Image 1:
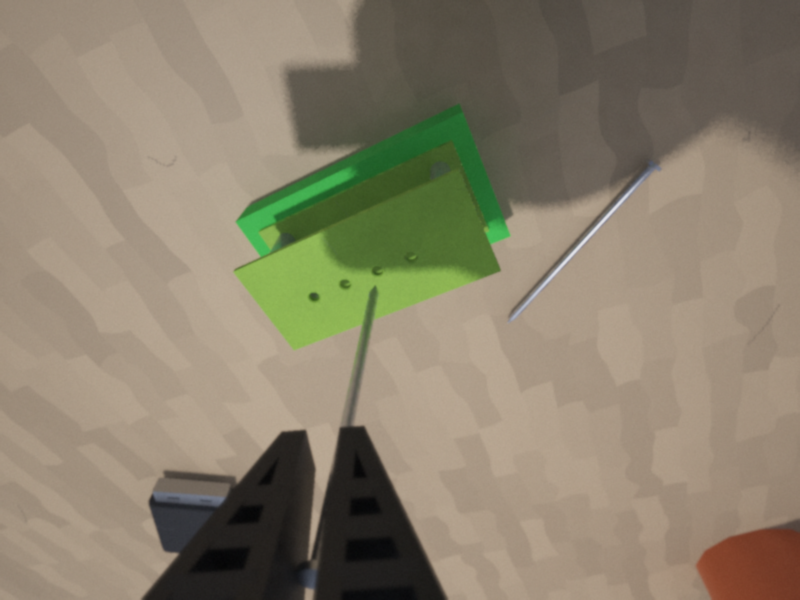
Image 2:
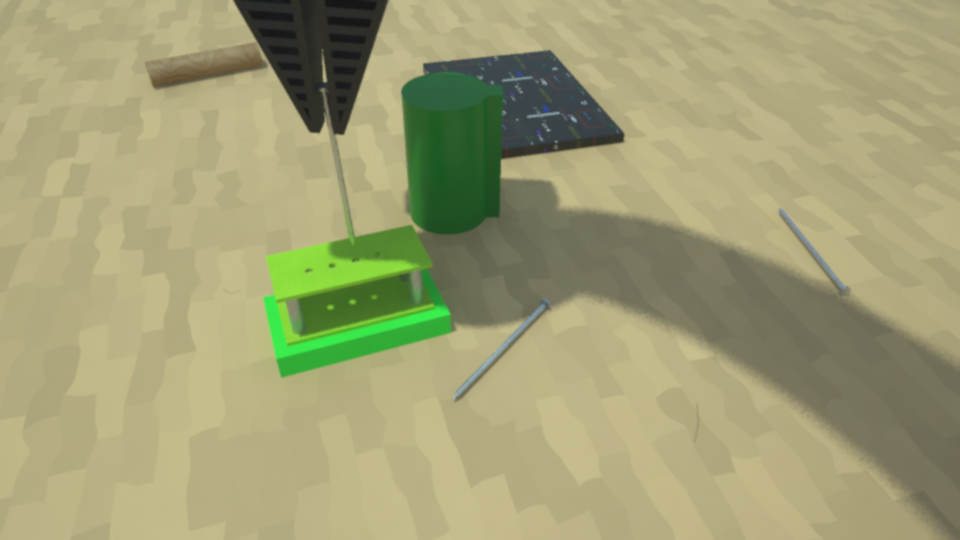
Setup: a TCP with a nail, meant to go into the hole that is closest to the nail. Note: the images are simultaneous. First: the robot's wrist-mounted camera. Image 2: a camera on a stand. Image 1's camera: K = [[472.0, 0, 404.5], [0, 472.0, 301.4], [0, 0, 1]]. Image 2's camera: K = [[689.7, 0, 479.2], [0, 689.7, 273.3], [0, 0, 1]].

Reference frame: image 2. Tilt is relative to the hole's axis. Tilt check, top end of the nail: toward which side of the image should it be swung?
Right
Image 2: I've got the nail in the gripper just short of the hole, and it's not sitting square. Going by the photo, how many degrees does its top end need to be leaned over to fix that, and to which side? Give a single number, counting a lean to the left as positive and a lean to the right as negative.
-2°
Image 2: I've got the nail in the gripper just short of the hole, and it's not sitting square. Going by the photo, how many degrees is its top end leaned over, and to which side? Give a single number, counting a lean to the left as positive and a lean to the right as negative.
2°
